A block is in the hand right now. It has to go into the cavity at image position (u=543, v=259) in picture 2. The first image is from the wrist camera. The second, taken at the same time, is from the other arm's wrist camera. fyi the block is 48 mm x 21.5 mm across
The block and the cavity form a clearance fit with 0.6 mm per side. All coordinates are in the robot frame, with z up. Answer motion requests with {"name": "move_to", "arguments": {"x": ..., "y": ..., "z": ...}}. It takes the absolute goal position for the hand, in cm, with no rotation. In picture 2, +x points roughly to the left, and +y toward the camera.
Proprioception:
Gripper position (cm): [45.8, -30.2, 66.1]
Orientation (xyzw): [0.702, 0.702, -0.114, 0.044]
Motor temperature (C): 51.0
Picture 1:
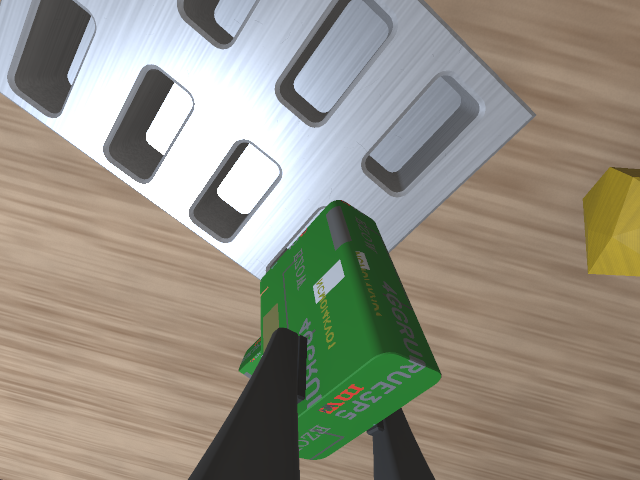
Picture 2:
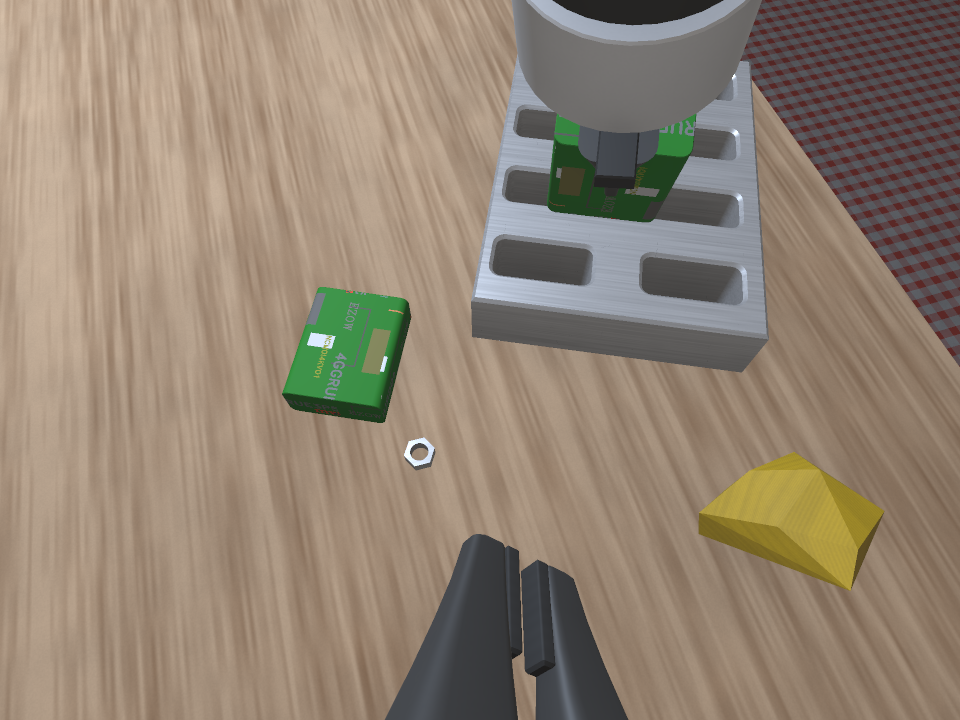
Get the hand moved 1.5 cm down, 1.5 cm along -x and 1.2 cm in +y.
{"name": "move_to", "arguments": {"x": 44.3, "y": -29.0, "z": 64.6}}

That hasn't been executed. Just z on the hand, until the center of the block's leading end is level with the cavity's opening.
{"name": "move_to", "arguments": {"x": 45.8, "y": -30.2, "z": 61.9}}
